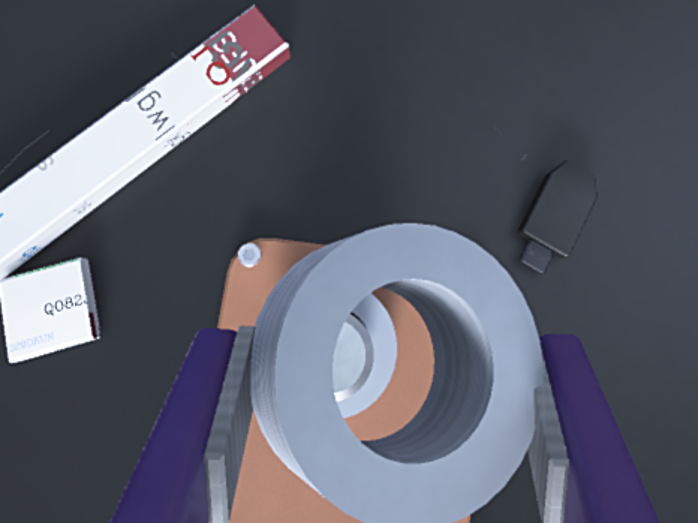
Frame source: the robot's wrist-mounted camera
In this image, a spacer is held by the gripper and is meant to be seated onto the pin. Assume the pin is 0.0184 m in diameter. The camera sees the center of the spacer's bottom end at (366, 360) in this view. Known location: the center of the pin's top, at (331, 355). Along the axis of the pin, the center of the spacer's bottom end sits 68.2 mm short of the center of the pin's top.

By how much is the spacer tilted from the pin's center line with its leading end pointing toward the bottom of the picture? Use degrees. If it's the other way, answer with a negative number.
1.2
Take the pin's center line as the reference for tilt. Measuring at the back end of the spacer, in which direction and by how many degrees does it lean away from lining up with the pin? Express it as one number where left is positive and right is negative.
-14.2°
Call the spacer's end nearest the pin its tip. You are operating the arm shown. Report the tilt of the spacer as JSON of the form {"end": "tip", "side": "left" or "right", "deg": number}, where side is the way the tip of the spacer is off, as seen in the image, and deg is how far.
{"end": "tip", "side": "left", "deg": 14.2}
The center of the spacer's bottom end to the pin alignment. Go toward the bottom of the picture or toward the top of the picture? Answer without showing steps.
Down
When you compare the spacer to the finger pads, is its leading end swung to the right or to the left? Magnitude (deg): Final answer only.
17.7 degrees left
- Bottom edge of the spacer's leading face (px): (367, 495)
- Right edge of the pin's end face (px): (365, 355)
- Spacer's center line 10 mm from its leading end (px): (389, 364)
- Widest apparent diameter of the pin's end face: 74 px
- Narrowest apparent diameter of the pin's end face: 68 px
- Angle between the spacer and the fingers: 41.6 degrees
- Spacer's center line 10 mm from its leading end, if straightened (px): (369, 366)
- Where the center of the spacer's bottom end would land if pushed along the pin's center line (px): (355, 339)
